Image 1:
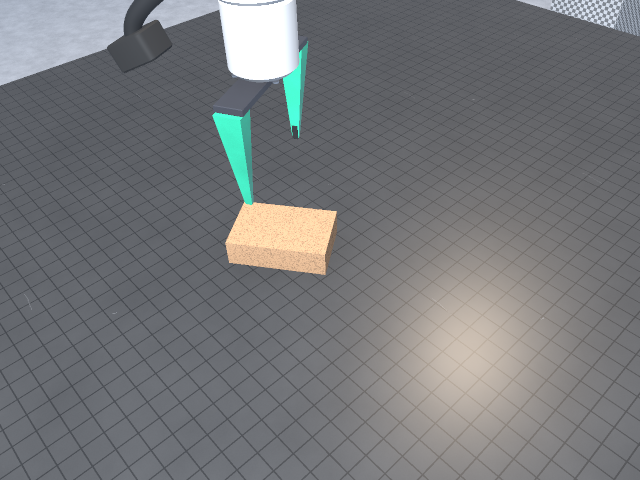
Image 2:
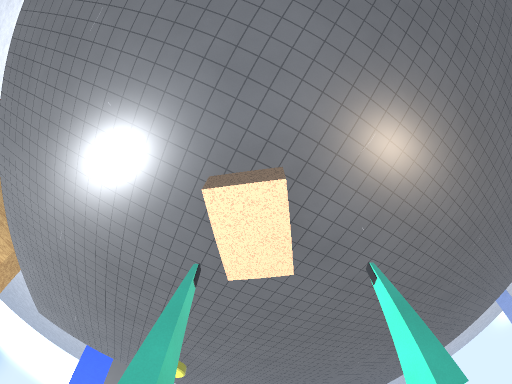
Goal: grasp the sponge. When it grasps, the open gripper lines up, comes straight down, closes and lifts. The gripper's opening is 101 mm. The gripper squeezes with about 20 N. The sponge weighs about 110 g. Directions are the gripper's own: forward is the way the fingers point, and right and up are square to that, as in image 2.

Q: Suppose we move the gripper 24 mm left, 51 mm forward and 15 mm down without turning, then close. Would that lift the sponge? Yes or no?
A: Yes

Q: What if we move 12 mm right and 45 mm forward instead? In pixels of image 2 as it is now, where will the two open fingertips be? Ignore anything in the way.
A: (229, 226) and (359, 226)

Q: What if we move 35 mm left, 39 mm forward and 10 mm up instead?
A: (165, 215) and (305, 219)

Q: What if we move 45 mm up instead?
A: (189, 198) and (387, 200)
